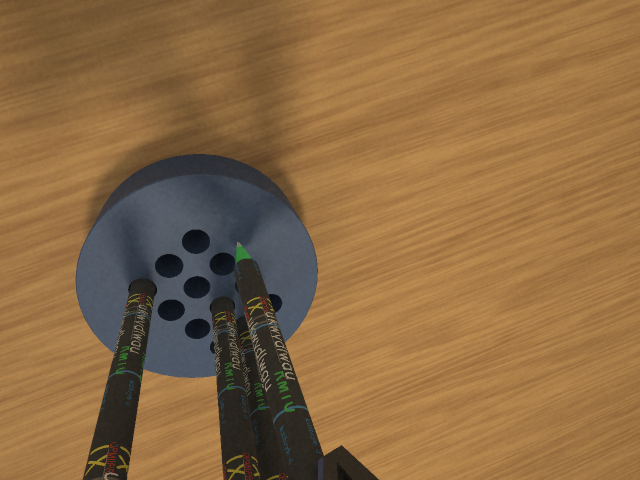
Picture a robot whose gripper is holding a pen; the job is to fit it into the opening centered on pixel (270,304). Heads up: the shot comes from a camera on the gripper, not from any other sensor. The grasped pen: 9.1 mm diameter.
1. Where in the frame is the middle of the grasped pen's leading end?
(238, 242)

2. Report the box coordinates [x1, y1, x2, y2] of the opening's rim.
[258, 293, 282, 314]

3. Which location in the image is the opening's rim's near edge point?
(267, 294)

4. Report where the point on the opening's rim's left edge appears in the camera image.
(258, 307)

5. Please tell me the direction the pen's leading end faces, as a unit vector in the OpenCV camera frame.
[-0.32, -0.54, 0.78]

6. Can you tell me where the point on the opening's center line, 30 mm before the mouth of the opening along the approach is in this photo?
(283, 348)

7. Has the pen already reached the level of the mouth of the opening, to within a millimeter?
yes

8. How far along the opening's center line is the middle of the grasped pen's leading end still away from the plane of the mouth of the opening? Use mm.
0 mm

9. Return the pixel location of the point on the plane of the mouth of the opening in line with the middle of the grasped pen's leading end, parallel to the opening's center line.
(238, 242)

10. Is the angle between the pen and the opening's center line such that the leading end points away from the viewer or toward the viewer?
toward

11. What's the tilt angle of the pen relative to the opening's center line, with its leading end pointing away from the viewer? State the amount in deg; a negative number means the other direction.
-9

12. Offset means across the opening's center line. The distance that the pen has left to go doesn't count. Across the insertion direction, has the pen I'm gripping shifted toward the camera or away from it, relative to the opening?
It has shifted toward the camera.

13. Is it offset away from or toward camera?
Toward

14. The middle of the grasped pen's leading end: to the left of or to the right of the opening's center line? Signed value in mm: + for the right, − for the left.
-6

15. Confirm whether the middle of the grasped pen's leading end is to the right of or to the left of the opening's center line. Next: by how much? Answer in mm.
left, 6 mm
